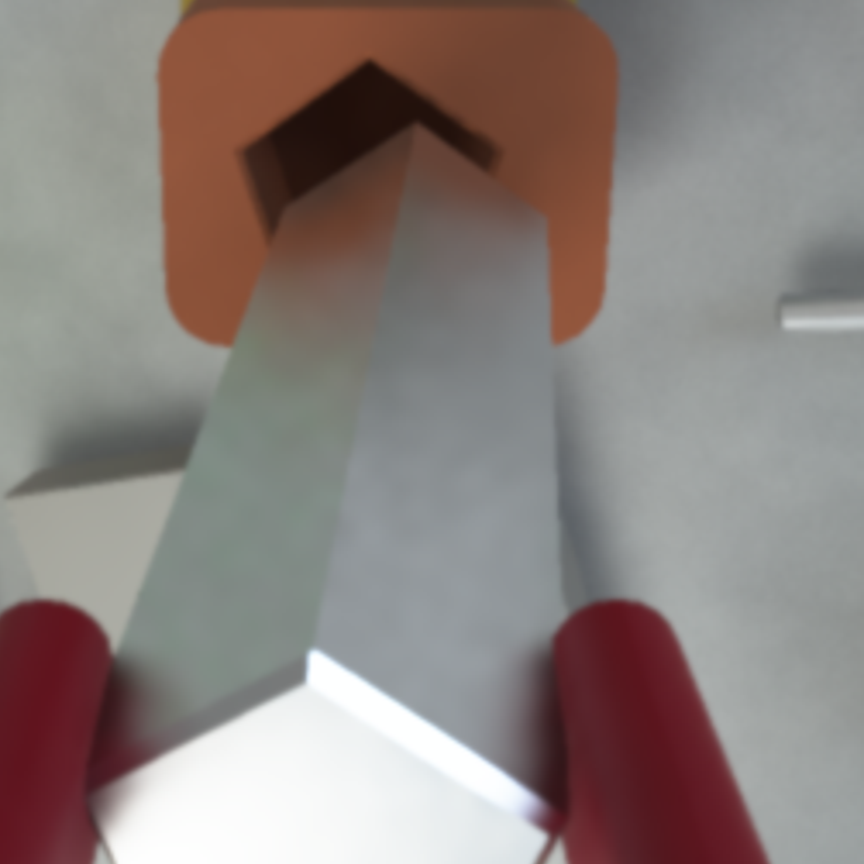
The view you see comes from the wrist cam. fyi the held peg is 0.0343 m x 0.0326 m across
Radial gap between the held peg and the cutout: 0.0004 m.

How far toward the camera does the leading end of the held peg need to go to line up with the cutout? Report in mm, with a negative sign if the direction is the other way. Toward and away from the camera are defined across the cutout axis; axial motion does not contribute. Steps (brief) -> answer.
Tip at x=414, y=247, cutout at x=368, y=192
Gap along the axis ≈ 10.6 mm
Pushed straight in, it lands at x=410, y=225
Its miss has a component of 39.0 px away from the camera
Scale that way ≈ 6.91 px/mm
Offset = 39.0 / 6.91 = 5.6 mm
Final answer: 5.6
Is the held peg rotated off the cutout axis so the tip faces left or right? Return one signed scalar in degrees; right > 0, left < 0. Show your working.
Tip at x=414, y=247
50 mm back along its center line: x=382, y=443
If it were straight, that would be at x=441, y=393
The difference has a component of 65.2 px left
At about 9.81 px/mm, that's 65.2 / 9.81 = 6.6 mm
Its back end leans asin(6.6 / 50) = 8° that way, so its tip points right
Final answer: 8
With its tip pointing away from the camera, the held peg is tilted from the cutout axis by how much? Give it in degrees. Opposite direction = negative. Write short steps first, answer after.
Tip at x=414, y=247
50 mm back along its center line: x=382, y=443
If it were straight, that would be at x=441, y=393
The difference has a component of 45.1 px away from the camera
At about 9.01 px/mm, that's 45.1 / 9.01 = 5.0 mm
Its back end leans asin(5.0 / 50) = 6° that way, so its tip points toward the camera
Final answer: -6
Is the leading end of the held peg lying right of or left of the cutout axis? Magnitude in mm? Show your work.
Tip at x=414, y=247, cutout at x=368, y=192
Gap along the axis ≈ 10.6 mm
Pushed straight in, it lands at x=410, y=225
Its miss has a component of 36.6 px right
Scale that way ≈ 7.18 px/mm
Offset = 36.6 / 7.18 = 5.1 mm
Final answer: Right, 5.1 mm
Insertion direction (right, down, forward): [0.00, -0.31, 0.95]
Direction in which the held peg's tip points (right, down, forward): [0.12, -0.42, 0.90]
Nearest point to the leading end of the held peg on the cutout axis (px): x=370, y=212
